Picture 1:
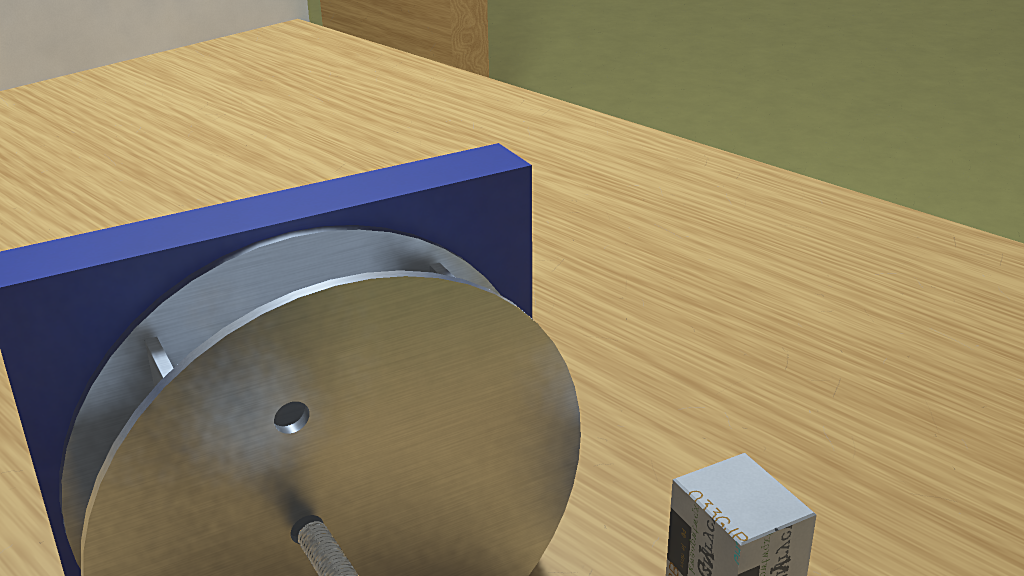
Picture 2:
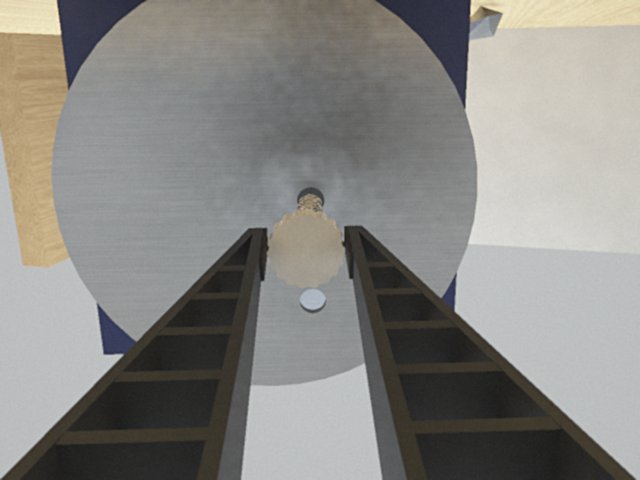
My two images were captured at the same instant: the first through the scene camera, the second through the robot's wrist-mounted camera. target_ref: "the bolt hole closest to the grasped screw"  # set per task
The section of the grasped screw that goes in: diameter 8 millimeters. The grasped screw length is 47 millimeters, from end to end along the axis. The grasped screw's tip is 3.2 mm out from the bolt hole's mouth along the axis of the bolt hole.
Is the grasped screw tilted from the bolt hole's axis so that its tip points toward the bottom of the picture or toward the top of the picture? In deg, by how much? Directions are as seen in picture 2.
Up, 0.1°
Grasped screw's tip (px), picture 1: [311, 533]
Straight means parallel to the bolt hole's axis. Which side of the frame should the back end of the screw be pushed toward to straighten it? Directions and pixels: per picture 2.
Right
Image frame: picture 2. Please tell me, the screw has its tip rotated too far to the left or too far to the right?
Too far to the right.
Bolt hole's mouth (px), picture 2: [310, 200]
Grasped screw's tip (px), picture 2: [310, 205]
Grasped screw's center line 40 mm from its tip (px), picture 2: [306, 243]
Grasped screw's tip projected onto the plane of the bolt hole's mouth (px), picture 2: [310, 203]
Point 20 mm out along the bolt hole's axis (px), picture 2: [311, 216]
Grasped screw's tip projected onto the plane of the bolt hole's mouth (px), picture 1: [307, 526]
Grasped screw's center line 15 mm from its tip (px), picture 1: [334, 569]
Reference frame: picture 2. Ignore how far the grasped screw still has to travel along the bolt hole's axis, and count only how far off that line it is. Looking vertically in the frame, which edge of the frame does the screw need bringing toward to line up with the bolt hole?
The top edge
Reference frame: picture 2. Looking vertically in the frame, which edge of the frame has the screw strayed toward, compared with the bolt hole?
The bottom edge
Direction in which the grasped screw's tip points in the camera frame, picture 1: [-0.51, -0.41, 0.76]
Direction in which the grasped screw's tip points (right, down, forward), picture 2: [0.01, -0.29, 0.96]
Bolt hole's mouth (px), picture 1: [307, 529]
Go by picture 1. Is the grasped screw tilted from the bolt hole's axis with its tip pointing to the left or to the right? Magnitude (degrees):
Left, 1.6°
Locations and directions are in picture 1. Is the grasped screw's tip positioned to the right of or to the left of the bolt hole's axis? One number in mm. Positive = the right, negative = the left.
0.5
